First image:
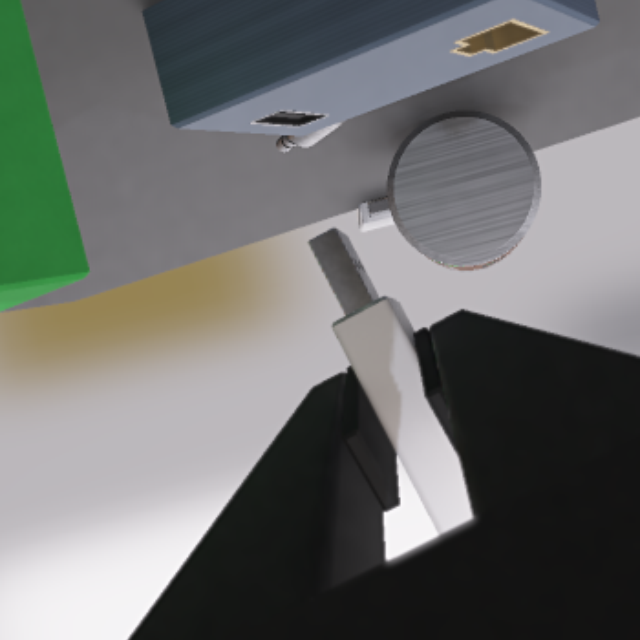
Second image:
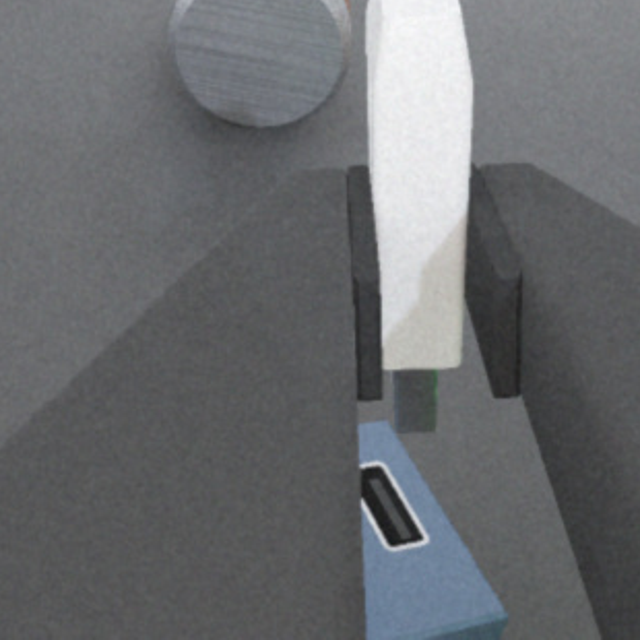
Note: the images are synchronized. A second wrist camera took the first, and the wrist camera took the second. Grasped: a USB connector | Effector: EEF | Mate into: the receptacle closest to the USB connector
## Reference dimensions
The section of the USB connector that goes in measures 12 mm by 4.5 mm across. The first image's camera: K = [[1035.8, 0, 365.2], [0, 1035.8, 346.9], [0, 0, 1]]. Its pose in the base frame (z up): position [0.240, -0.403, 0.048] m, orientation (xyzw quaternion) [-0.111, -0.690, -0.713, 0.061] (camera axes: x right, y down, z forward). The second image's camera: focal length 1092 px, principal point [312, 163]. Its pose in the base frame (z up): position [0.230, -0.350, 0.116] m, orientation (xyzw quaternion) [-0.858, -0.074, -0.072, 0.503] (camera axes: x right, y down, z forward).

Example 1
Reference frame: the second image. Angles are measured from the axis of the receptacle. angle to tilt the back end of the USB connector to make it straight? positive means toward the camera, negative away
-6°
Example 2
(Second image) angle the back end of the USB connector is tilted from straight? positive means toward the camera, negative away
+6°
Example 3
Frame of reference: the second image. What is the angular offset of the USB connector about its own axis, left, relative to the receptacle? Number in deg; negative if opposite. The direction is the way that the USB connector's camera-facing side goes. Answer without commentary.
23
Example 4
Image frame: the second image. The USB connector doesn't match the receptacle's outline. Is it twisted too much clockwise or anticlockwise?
clockwise
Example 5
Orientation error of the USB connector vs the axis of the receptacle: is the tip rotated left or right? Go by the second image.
right
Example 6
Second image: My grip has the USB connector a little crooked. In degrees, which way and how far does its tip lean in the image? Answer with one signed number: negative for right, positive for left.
-12°
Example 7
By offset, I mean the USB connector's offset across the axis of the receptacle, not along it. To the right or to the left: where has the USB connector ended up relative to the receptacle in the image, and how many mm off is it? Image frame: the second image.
To the left, 1 mm
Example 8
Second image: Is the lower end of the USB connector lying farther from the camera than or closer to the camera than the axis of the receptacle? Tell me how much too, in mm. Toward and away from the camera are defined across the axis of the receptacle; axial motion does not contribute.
closer, 1 mm
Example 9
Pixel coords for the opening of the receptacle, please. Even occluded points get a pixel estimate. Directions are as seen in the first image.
[290, 118]
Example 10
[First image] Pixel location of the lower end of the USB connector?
[327, 237]
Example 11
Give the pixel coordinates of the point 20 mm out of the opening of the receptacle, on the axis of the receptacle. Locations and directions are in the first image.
[324, 252]
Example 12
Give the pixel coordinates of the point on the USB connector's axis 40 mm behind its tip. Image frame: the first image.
[454, 483]
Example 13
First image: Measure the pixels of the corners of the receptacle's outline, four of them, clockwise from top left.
[252, 122], [280, 111], [327, 115], [299, 125]
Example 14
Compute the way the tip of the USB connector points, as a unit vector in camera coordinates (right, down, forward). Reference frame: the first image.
[-0.46, -0.89, 0.05]
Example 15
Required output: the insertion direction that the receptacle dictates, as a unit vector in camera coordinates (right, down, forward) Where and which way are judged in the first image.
[-0.24, -0.97, -0.02]
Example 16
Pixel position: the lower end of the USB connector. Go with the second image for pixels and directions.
[412, 396]
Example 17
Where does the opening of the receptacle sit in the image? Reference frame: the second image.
[385, 504]
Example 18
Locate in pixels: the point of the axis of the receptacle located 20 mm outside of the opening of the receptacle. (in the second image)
[424, 382]
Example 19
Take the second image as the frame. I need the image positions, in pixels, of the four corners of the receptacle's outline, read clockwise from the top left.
[346, 470], [381, 464], [425, 540], [389, 548]
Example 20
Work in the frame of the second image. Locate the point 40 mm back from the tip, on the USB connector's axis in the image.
[415, 89]
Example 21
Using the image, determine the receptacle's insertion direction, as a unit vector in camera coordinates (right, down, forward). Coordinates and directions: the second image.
[-0.20, 0.85, 0.48]
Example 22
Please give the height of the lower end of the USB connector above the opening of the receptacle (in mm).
18 mm
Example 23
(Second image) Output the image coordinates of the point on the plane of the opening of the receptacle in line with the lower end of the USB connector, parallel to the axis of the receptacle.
[376, 506]
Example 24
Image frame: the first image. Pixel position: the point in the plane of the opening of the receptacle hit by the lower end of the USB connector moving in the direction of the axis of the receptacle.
[297, 116]
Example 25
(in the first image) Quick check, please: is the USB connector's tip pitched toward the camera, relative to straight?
No
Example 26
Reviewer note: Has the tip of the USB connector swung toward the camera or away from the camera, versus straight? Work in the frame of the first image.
The tip has swung 4° away from the camera.
